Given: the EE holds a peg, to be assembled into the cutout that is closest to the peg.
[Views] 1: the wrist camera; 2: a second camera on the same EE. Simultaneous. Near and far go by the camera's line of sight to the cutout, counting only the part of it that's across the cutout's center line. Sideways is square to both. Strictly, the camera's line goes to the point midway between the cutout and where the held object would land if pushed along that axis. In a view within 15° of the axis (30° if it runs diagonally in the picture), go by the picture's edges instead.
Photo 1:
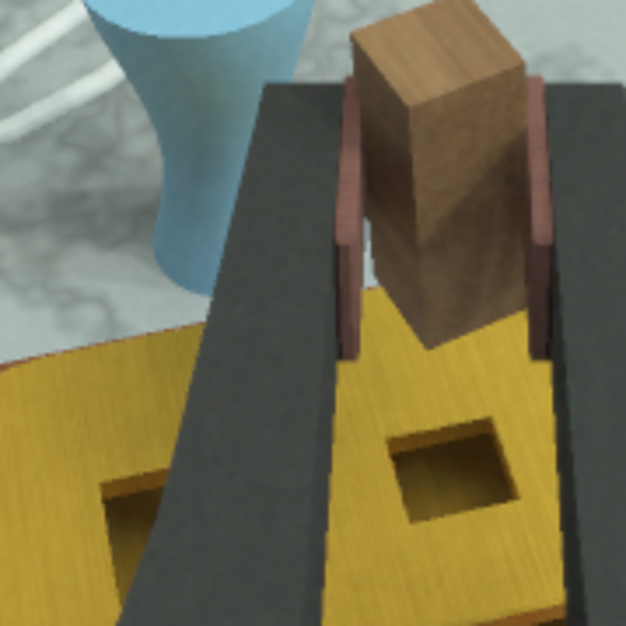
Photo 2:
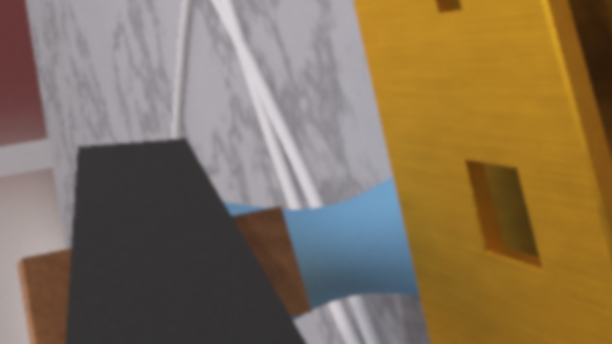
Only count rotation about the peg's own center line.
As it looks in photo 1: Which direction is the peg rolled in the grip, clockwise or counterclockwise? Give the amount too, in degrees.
Counterclockwise, 28°
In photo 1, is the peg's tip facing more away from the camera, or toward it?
Away
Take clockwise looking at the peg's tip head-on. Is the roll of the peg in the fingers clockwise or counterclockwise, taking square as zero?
Clockwise
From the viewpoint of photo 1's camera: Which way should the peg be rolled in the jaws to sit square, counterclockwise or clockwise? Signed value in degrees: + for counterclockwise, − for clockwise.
-28
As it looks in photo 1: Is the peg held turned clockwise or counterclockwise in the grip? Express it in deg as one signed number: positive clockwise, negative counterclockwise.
-28
